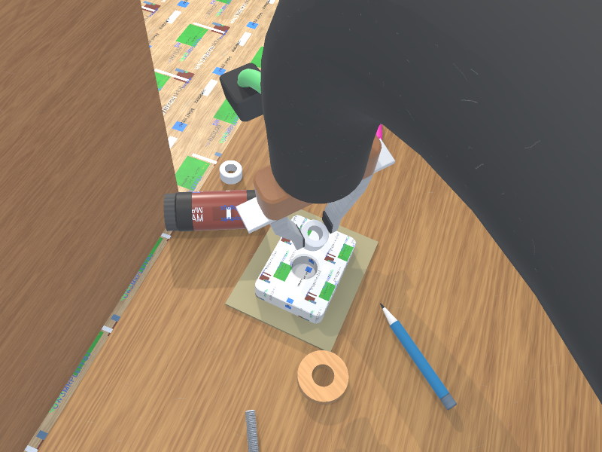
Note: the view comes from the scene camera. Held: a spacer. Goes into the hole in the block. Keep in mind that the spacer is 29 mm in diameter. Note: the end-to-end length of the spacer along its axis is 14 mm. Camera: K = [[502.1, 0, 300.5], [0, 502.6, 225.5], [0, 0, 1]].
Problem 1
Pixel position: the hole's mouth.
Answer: (304, 266)
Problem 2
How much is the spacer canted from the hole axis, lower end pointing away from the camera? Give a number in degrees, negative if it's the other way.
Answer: 11
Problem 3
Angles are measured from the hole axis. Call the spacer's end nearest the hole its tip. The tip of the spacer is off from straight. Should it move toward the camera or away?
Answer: toward
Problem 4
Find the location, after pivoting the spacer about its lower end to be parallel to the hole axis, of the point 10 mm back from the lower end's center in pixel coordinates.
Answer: (312, 232)
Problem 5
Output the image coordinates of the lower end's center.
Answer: (311, 237)
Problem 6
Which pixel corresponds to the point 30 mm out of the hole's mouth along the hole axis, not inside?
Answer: (307, 253)
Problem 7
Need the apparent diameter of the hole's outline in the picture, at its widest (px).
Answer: 26 px
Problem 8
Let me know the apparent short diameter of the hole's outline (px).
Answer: 23 px
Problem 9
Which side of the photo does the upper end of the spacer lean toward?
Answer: The right.
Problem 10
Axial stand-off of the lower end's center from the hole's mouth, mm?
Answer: 61.9 mm
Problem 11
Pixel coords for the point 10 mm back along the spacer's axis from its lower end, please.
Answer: (314, 234)
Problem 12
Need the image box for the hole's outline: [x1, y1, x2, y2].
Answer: [291, 255, 317, 278]
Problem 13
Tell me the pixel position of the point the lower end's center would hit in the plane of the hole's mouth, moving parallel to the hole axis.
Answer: (306, 266)
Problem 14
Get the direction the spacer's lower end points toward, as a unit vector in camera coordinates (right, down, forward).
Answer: [-0.24, 0.34, 0.91]
